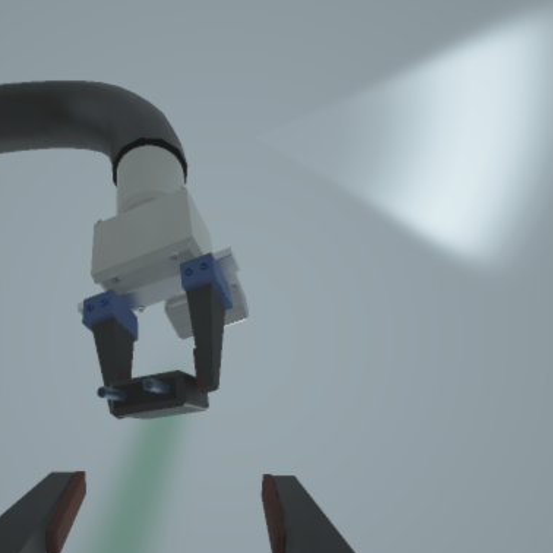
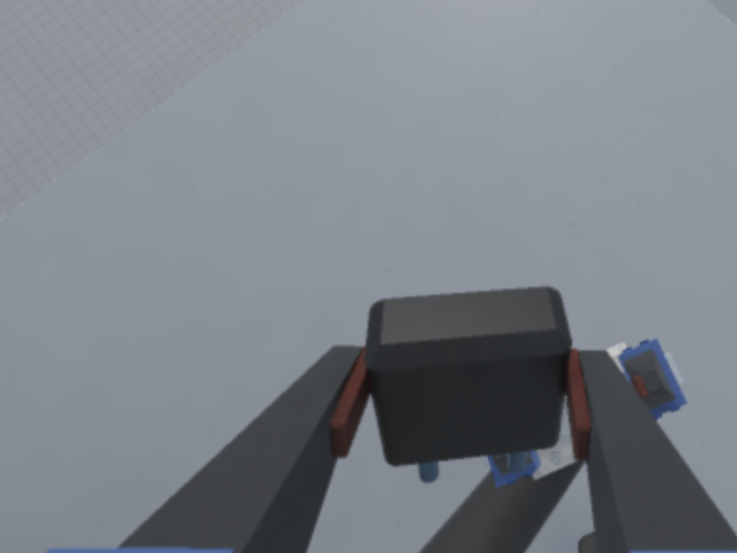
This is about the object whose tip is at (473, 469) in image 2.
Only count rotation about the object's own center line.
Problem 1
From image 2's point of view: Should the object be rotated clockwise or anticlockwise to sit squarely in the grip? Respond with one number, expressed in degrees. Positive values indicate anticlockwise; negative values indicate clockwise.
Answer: -7.4
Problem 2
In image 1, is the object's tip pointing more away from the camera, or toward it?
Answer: Toward
